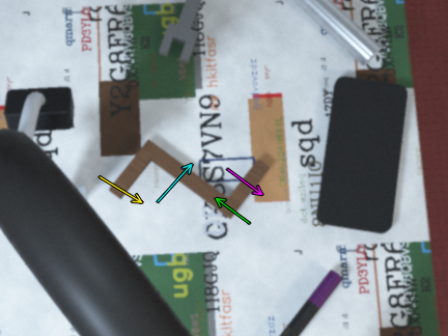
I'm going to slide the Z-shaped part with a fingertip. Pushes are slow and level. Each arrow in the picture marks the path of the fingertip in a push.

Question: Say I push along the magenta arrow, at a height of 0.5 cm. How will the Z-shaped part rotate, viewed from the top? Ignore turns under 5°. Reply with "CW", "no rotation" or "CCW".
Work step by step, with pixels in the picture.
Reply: The push goes from (227, 169) to (261, 194).
In the picture, it goes mostly right.
The center of mass is at (189, 179).
The push's line passes above the center of mass.
Pushing right, above the center of mass, turns it clockwise.
Answer: CW
